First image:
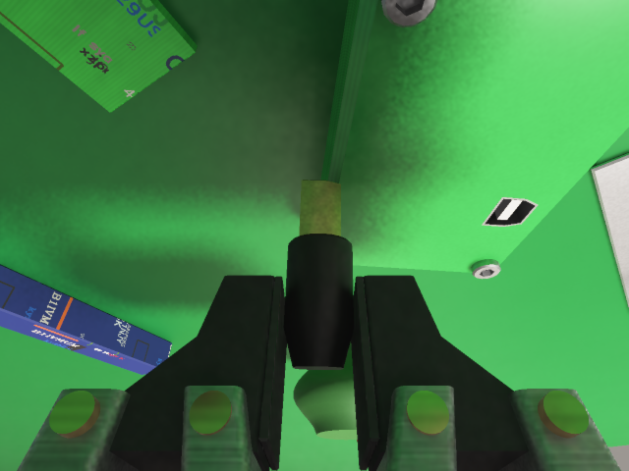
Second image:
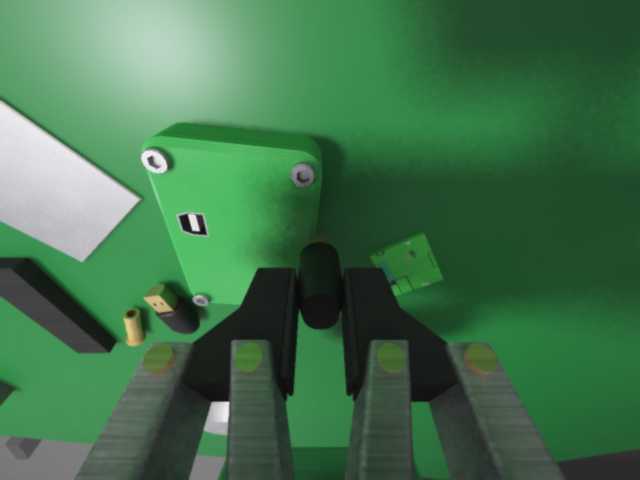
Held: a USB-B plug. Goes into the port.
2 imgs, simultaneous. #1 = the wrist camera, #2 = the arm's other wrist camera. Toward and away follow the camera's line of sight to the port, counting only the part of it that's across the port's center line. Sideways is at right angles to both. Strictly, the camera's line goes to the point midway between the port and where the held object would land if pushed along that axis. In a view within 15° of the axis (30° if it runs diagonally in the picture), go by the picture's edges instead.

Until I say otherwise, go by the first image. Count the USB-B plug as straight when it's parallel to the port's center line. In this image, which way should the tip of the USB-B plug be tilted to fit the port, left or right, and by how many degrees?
Left, 5 degrees

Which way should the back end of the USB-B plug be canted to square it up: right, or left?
It should be canted right.

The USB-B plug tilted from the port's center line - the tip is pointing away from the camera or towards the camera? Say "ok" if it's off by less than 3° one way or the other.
Towards

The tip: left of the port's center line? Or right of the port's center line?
Left

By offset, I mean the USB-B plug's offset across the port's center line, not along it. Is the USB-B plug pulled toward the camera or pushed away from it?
pulled

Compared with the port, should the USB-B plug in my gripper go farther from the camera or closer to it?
It should go farther from the camera.
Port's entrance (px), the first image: (510,213)
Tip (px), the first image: (321,190)
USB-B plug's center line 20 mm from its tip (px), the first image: (319,291)
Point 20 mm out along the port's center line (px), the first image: (544,298)
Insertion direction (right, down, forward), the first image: [0.01, -0.80, 0.60]
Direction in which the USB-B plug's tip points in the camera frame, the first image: [0.02, -0.92, 0.39]
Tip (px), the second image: (318,244)
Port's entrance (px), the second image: (192,224)
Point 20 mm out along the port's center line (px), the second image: (162,270)
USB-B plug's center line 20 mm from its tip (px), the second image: (319,279)
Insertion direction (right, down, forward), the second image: [-0.01, -0.64, 0.77]
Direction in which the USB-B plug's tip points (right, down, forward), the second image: [-0.02, -0.43, 0.90]
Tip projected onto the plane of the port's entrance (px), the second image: (318,242)
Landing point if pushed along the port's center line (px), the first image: (321,186)

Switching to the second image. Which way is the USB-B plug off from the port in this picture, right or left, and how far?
Right, 40 mm

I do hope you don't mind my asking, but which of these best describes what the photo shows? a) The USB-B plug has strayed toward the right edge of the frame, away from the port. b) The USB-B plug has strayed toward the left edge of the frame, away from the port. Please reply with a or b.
a
